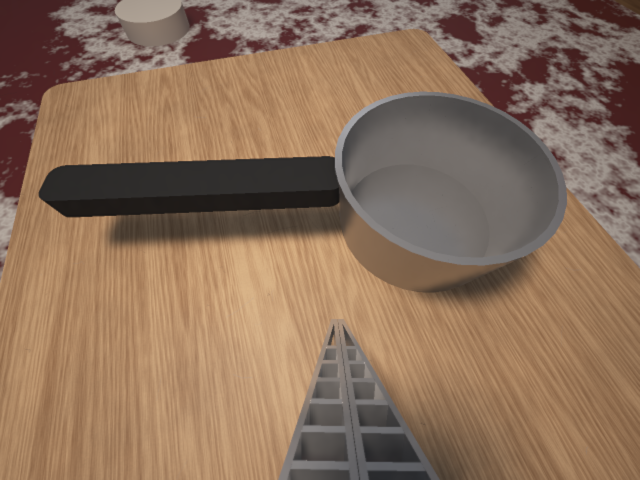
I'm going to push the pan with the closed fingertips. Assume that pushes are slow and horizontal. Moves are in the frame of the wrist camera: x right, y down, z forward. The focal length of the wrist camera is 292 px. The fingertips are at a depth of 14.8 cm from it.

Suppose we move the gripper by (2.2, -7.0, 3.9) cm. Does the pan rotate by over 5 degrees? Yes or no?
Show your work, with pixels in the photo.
The push goes from (337, 322) to (367, 196).
In the photo, it goes mostly up.
The center of mass is at (404, 201). Projected to the push's height, it's at (399, 213).
The push's line passes left of the center of mass.
Pushing up, left of the center of mass, turns it clockwise.
Answer: Yes
